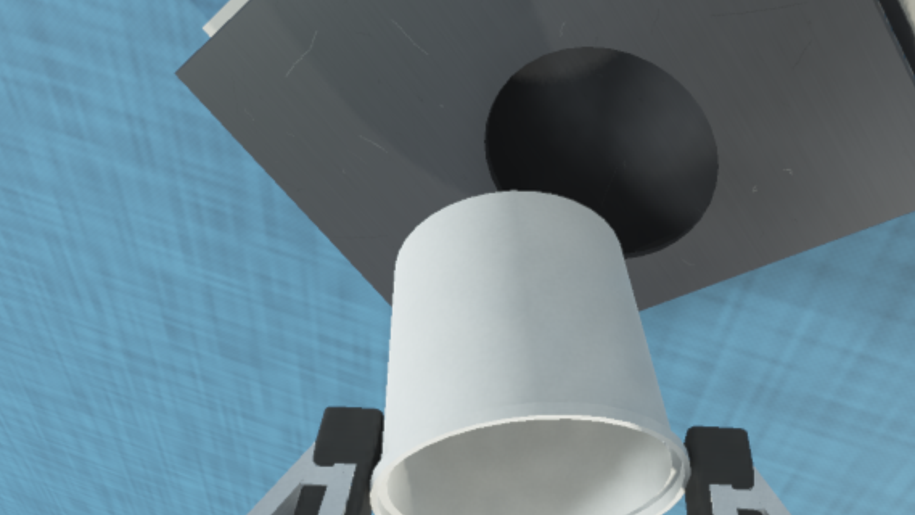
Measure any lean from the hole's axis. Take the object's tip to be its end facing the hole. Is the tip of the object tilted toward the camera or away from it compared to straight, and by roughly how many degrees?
Toward the camera, 3°
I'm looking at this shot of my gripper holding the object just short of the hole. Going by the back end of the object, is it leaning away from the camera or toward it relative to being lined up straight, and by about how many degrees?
Away from the camera, 3°
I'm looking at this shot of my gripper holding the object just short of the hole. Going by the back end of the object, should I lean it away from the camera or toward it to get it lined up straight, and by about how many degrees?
Toward the camera, 3°
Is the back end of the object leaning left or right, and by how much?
Right, 24°
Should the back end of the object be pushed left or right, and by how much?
Left, 24°
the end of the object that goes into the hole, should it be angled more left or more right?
right
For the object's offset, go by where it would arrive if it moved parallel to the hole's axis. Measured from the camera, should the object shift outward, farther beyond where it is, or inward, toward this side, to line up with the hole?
Inward
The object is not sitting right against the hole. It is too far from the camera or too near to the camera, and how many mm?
Too far from the camera, by 17.3 mm.
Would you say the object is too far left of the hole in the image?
Yes
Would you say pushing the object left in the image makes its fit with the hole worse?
Yes
